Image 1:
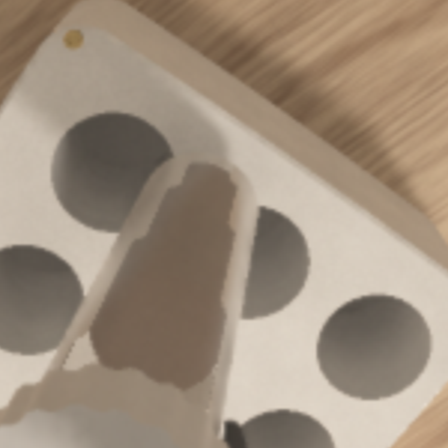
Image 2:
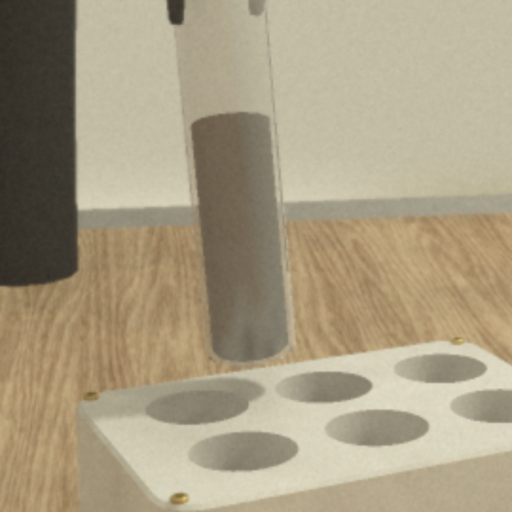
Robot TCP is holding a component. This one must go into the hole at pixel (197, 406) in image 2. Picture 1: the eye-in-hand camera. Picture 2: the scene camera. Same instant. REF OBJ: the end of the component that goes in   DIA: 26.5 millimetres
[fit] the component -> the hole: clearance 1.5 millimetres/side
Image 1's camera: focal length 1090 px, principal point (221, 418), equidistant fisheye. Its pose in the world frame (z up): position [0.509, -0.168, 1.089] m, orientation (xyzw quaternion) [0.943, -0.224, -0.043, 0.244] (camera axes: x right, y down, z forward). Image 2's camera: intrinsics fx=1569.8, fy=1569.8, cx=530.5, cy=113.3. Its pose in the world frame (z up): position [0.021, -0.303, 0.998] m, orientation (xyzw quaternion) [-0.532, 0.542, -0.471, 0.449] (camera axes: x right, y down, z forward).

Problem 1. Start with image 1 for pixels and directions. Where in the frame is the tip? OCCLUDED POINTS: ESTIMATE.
(199, 208)
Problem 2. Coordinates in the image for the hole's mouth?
(113, 173)
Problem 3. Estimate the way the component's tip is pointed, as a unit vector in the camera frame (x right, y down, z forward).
[0.08, -0.47, 0.88]
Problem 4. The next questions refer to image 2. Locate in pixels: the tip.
(251, 350)
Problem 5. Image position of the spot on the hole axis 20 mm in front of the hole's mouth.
(196, 340)
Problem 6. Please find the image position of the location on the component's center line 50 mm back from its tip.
(236, 191)
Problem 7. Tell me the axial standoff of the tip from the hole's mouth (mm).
12.1 mm
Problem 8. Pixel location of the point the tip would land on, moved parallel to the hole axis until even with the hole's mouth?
(251, 389)
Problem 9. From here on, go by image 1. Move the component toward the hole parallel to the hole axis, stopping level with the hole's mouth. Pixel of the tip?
(199, 192)
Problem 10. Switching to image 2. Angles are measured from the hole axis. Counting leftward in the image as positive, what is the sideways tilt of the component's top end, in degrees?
4°
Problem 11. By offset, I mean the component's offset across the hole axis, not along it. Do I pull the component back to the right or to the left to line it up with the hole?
left
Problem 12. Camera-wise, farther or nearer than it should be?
Farther
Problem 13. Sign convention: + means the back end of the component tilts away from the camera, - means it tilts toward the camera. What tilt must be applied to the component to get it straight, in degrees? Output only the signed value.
+5
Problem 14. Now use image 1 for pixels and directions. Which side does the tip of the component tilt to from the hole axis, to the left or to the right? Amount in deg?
Right, 6 degrees
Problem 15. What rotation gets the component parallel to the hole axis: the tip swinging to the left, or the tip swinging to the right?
Left
